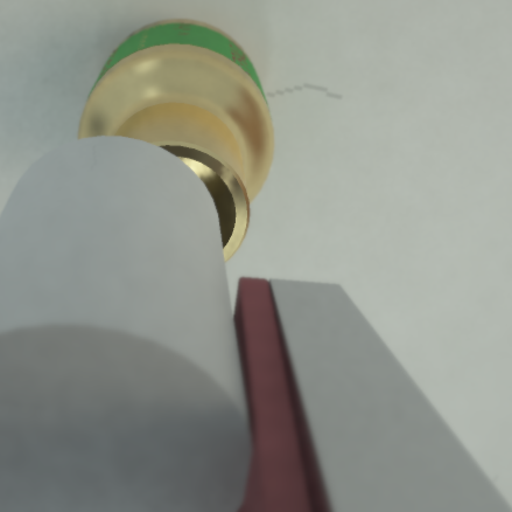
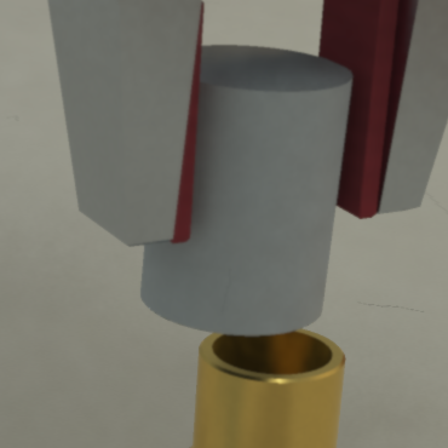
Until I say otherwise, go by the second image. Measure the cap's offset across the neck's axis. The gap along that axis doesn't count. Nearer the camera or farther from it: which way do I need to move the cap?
Farther from it.

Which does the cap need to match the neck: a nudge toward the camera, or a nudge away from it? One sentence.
It needs a nudge away from the camera.

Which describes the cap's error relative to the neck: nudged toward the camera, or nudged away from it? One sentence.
It's nudged toward the camera.

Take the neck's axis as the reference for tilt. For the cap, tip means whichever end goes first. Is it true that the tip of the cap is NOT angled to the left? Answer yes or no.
no

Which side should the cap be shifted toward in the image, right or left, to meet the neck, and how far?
Right, 5.3 mm
